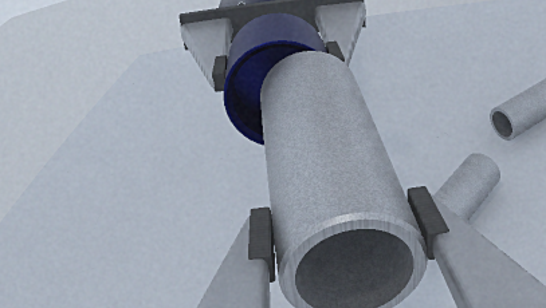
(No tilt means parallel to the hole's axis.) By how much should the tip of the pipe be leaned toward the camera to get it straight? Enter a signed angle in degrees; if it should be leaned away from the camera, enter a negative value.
-5°

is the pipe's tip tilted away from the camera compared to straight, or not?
no

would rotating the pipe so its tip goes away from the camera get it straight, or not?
yes

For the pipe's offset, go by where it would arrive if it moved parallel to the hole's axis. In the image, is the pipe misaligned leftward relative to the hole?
No
